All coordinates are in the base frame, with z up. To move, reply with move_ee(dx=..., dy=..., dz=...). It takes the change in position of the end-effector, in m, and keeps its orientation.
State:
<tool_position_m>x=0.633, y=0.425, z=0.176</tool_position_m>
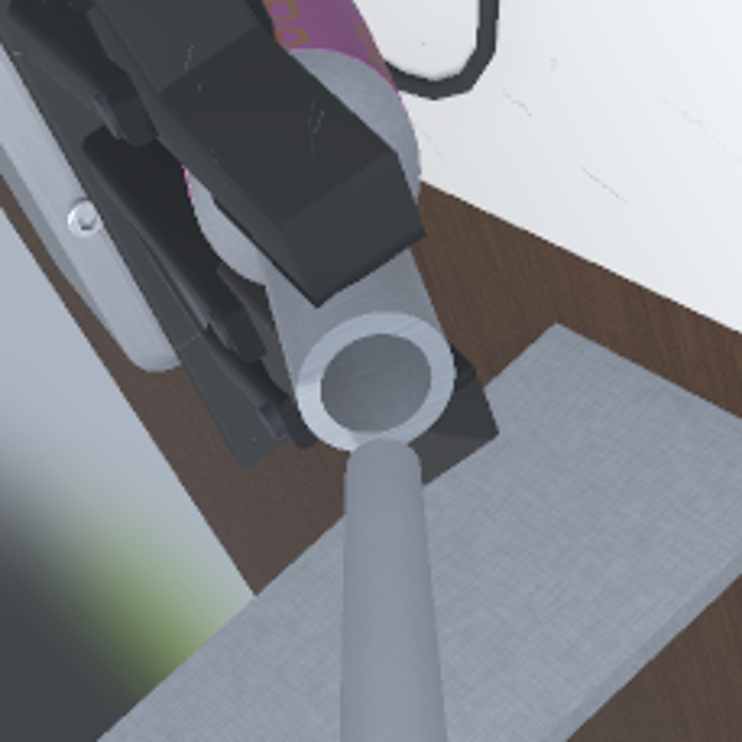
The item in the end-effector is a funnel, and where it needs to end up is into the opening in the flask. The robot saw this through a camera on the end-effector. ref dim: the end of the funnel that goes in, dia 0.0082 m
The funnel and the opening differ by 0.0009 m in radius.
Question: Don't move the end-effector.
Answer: move_ee(dx=0.000, dy=0.000, dz=0.000)
